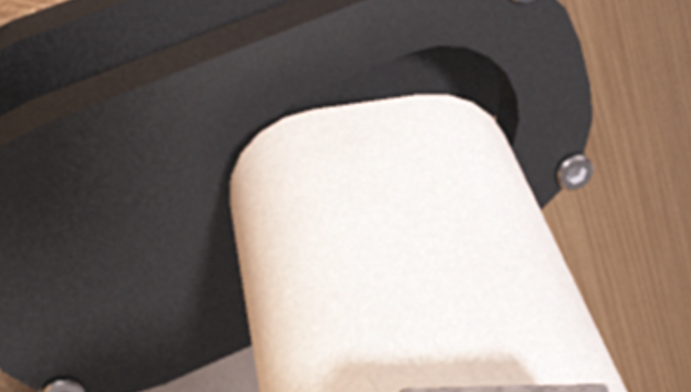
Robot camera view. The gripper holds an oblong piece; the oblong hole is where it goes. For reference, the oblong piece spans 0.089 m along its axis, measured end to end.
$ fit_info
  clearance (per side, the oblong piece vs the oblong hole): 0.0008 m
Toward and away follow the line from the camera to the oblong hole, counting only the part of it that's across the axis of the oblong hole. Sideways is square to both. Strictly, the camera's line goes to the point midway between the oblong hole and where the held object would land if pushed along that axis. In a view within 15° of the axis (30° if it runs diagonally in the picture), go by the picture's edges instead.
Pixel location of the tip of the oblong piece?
(373, 180)
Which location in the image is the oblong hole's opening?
(390, 147)
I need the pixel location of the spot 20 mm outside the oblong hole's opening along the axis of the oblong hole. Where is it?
(441, 223)
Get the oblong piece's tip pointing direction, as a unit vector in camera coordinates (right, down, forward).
[-0.30, -0.49, 0.82]
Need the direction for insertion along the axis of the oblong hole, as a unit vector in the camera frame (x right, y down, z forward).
[-0.43, -0.44, 0.79]
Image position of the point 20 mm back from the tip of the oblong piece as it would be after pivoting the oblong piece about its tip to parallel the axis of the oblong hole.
(425, 263)
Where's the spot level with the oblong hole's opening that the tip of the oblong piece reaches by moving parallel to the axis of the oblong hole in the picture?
(355, 151)
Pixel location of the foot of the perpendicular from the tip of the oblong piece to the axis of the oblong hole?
(409, 176)
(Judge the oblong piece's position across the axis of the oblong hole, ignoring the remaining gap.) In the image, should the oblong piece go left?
No
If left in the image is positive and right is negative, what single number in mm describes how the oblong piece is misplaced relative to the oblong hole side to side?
+4.0 mm
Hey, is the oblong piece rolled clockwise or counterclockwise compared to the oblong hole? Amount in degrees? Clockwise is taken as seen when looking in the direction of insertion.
clockwise, 12°
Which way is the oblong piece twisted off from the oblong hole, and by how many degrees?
Clockwise, 12°
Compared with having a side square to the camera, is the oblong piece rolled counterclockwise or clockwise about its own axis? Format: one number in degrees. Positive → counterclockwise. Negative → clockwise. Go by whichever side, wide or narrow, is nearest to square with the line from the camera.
-10
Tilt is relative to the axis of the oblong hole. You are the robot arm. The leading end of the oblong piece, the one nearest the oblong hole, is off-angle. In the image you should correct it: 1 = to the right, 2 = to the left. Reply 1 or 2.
2
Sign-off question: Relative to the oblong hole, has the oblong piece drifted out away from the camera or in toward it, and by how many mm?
In toward the camera, 2.4 mm
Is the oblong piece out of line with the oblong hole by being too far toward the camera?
Yes
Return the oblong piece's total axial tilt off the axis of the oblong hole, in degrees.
8°
